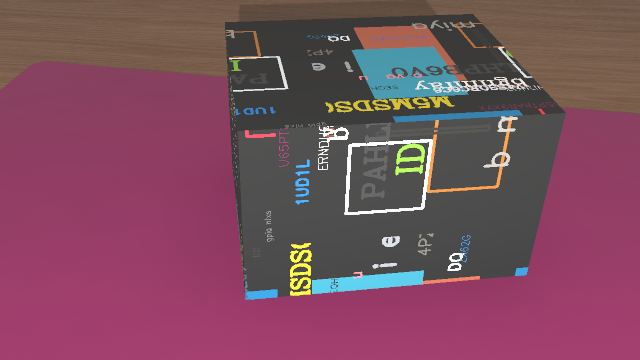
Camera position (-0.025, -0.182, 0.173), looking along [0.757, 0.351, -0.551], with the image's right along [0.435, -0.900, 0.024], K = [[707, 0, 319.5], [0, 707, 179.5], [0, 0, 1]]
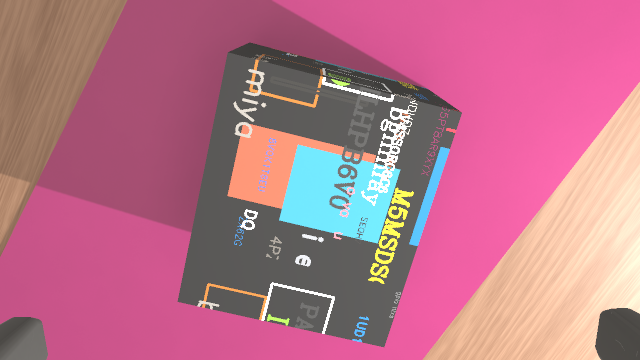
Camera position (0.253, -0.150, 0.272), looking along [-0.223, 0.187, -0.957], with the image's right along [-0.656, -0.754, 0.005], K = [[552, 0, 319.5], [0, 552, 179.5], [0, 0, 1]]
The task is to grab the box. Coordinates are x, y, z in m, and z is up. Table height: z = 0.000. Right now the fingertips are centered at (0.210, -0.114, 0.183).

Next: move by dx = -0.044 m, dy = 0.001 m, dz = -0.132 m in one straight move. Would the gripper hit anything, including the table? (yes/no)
yes

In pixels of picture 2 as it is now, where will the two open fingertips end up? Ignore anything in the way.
(265, 233) and (501, 230)

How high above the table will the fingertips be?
0.051 m
